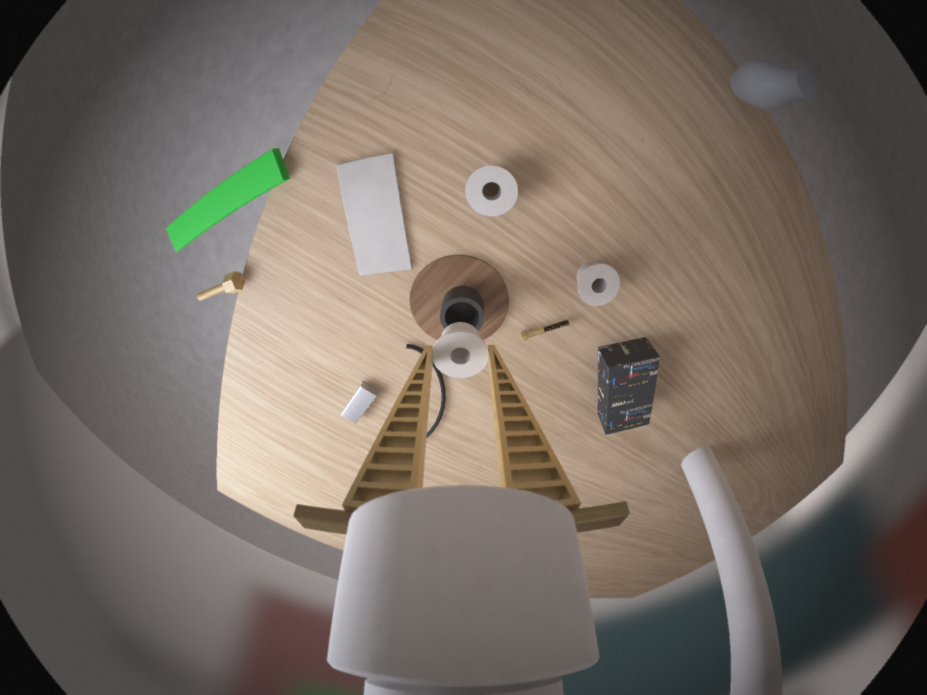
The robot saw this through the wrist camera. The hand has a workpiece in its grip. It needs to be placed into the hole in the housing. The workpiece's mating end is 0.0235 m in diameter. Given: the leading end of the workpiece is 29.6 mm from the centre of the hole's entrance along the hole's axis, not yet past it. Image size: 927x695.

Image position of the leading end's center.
[460, 339]
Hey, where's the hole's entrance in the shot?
[461, 317]
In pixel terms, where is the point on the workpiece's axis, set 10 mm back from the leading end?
[460, 348]
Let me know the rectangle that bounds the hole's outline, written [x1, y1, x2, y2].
[444, 302, 479, 332]
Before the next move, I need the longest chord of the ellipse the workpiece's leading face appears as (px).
39
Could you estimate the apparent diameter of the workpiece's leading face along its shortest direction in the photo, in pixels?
32
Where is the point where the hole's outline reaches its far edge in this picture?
[460, 332]
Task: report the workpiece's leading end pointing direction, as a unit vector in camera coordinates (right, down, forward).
[-0.01, -0.55, 0.83]
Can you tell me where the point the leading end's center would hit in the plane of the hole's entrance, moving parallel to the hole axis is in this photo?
[462, 316]
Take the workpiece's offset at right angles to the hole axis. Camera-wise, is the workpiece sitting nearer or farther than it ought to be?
nearer
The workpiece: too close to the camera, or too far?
Too close
